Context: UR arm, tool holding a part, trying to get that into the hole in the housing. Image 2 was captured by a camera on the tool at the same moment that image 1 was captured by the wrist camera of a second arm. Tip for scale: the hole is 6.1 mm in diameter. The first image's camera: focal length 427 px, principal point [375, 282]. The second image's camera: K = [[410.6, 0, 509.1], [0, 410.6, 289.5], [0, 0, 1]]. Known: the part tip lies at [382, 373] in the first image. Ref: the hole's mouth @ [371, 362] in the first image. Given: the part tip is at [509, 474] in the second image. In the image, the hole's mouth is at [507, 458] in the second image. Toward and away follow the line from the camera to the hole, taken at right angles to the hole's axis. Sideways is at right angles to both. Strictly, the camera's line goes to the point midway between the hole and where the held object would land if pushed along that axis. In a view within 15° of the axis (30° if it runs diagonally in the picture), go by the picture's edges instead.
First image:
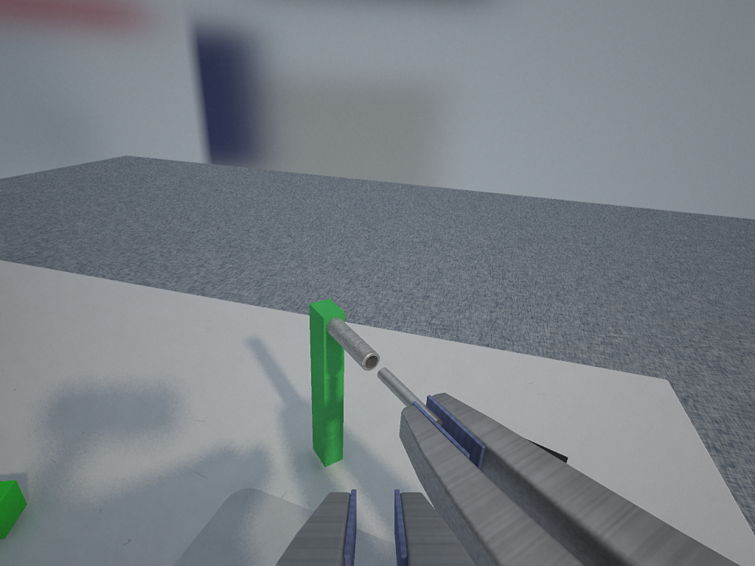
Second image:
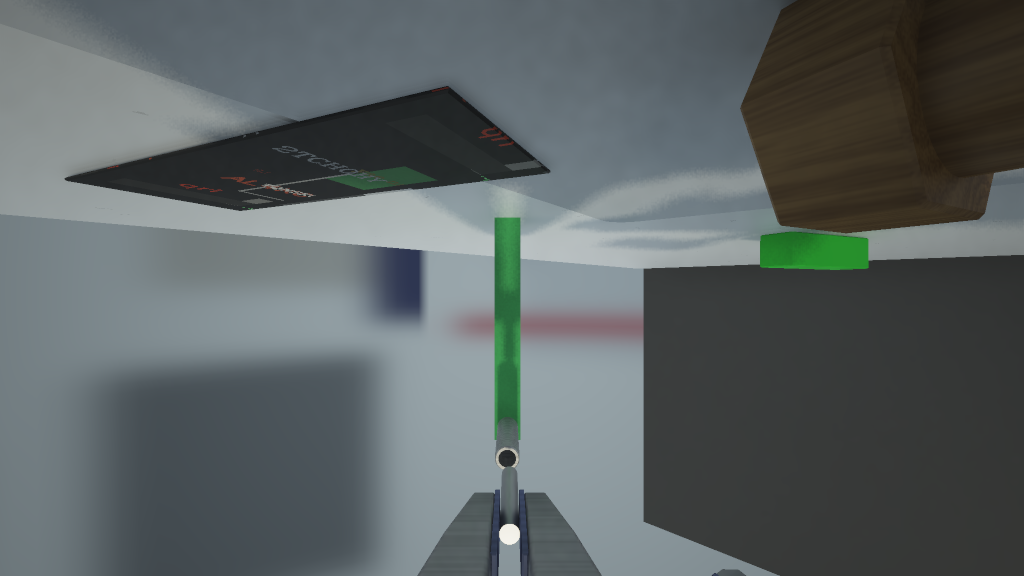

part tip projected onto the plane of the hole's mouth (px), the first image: [369, 360]
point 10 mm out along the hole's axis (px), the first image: [385, 375]
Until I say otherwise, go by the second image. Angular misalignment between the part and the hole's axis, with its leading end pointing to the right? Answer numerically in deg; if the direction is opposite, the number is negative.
0
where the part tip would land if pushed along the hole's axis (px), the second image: [509, 461]
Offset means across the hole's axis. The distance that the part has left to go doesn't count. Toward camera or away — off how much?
1.1 mm away from the camera.
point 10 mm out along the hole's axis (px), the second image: [507, 471]
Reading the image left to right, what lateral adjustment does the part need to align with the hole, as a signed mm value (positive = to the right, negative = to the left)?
-0.8 mm
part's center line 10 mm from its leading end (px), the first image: [397, 387]
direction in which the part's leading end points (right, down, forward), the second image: [0.00, 0.00, 1.00]
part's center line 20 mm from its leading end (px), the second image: [509, 506]
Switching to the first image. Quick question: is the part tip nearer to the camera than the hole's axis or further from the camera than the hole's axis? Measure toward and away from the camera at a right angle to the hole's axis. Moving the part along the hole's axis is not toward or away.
nearer
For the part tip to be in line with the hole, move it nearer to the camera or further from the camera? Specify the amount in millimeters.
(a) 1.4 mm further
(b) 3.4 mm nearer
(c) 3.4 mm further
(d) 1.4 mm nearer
a
